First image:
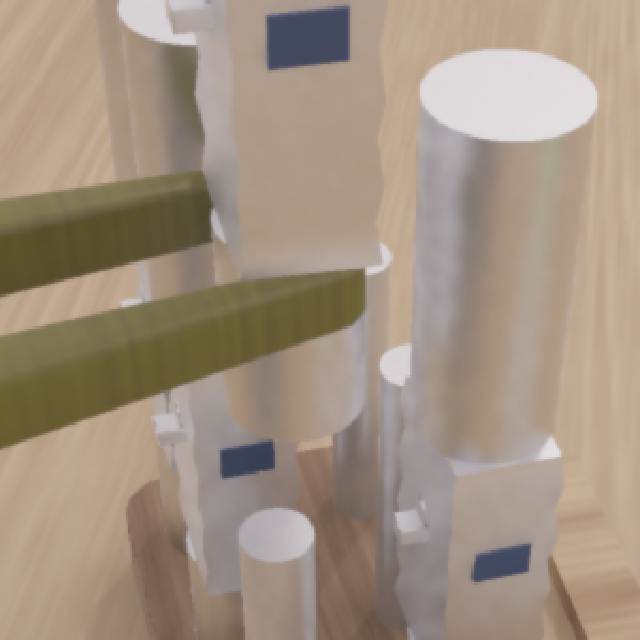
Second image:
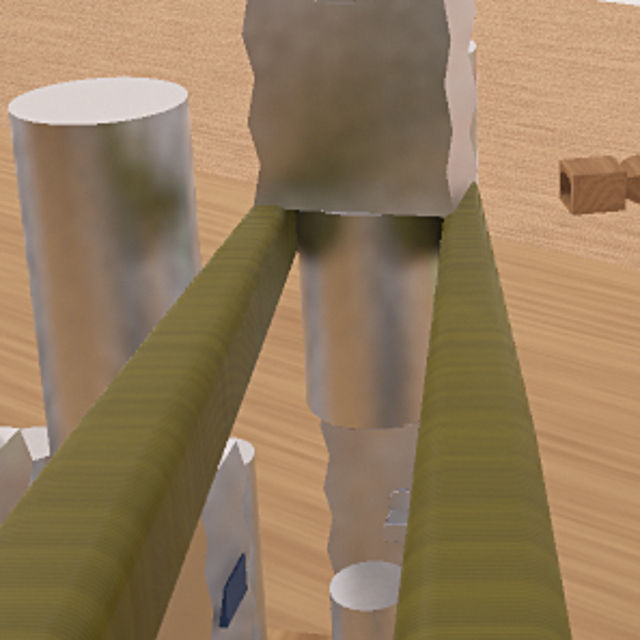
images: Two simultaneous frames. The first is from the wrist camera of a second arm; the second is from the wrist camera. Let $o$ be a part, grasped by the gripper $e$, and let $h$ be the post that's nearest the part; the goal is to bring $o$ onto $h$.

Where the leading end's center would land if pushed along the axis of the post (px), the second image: [385, 571]
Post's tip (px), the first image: [276, 534]
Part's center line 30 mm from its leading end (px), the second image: [367, 134]
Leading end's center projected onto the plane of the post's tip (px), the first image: [299, 536]
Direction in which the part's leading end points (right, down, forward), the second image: [0.00, 0.95, 0.31]
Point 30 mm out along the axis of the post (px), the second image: [360, 343]
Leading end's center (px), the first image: [294, 397]
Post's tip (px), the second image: [370, 585]
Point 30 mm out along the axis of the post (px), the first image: [267, 342]
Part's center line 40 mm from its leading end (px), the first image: [284, 72]
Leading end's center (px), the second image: [378, 396]
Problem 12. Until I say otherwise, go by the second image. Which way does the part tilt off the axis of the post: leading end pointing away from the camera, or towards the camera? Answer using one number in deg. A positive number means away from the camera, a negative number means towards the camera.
0
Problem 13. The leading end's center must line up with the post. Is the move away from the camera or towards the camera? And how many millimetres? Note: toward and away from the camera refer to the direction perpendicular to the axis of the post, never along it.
Towards, 2.3 mm
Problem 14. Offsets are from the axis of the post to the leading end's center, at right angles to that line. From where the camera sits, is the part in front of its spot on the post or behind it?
behind
